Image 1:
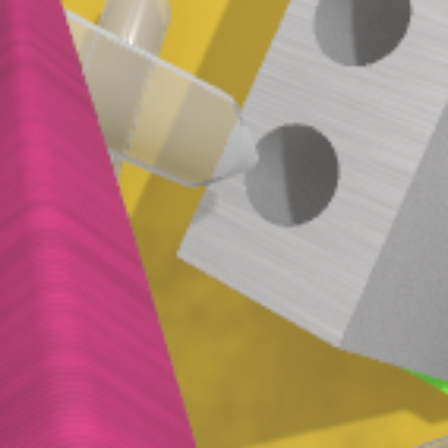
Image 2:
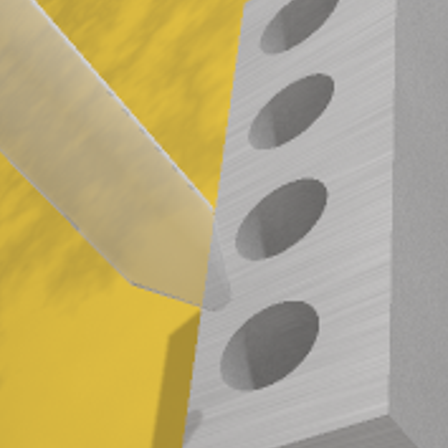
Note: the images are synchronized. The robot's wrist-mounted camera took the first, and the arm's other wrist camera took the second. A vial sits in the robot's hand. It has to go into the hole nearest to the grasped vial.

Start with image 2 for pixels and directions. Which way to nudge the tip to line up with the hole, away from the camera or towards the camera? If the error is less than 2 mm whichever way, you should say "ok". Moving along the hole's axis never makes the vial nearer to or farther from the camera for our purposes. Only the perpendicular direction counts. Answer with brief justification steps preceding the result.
Image 2: tip at (220, 301), hole at (267, 345)
Image 1: tip at (247, 158), hole at (290, 174)
Let g be the gap along the axis, d the offset away from image 2's camera, and s the offset to the right in image 2
s ≈ -0.6 mm
In image 2 it looks 9.8 mm out along the axis: 0.78 g + 0.62 d = 9.8
In image 1 it looks 0.7 mm across the axis (down is positive): -0.84 d - 0.54 s = 0.7
Solving: g = 12.9 mm, d = -0.4 mm
=> ok

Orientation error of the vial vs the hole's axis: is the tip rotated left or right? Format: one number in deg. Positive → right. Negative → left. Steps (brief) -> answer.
Tip at (220, 301)
30 mm back along its center line: (101, 170)
If it were straight, that would be at (100, 171)
The difference has a component of 1.0 px right
At about 7.64 px/mm, that's 1.0 / 7.64 = 0.1 mm
Its rear end leans asin(0.1 / 30) = 0° that way
=> 0

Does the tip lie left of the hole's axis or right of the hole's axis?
left
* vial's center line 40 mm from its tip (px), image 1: (99, 89)
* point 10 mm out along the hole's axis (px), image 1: (259, 160)
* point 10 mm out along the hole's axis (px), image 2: (233, 308)
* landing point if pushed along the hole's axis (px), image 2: (265, 349)
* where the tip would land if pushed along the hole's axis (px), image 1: (287, 177)
